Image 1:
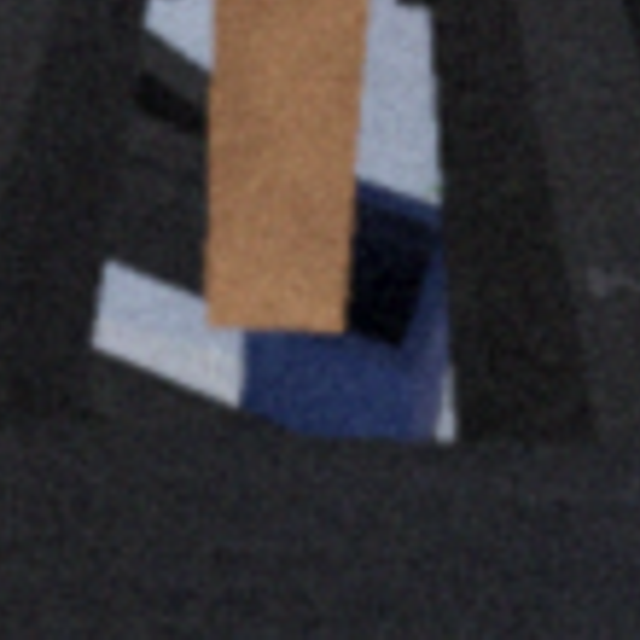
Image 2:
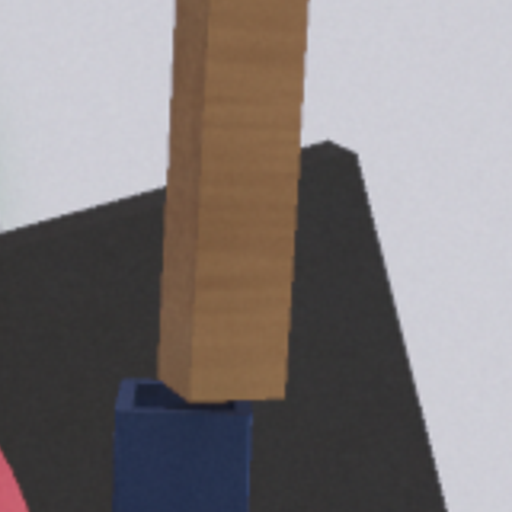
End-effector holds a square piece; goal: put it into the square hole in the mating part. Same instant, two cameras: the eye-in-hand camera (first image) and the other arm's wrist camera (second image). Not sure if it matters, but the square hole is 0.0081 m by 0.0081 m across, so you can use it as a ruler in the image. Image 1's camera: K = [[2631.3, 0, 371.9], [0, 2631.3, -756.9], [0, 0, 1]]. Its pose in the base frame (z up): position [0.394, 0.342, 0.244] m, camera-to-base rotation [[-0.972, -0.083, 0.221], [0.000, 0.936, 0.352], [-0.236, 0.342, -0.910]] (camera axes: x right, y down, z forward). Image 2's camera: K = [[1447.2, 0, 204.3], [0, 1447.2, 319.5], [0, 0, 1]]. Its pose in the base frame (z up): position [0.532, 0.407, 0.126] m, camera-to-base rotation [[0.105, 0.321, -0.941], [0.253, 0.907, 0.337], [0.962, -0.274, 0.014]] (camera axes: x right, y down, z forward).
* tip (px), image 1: (275, 265)
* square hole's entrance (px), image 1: (357, 264)
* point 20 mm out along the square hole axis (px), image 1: (376, 69)
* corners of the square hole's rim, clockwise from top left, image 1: (316, 183), (444, 227), (401, 350), (268, 302)
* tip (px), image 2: (219, 387)
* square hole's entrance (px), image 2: (184, 396)
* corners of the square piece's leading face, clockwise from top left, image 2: (157, 377), (247, 374), (284, 398), (189, 402)
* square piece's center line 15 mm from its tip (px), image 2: (230, 195)
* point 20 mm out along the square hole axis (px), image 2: (193, 147)
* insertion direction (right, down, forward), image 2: [-0.04, 0.98, 0.19]
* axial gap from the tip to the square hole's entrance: 1.8 mm
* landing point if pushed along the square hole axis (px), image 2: (218, 411)
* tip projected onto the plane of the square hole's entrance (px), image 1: (274, 282)

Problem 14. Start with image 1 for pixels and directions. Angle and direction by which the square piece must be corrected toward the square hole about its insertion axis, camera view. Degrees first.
19.5° clockwise

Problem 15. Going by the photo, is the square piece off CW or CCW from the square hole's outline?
It's off 19.5° CCW.

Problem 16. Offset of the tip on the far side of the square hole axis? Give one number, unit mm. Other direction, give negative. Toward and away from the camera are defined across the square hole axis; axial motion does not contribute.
-1.5

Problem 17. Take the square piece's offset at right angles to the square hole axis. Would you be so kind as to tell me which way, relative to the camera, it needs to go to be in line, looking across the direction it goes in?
Away from the camera

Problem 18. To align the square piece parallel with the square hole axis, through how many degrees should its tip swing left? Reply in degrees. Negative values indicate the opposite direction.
+0.2

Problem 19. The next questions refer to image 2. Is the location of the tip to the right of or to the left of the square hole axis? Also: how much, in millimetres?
right, 2.8 mm

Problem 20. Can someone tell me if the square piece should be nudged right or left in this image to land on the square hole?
It should be nudged left.
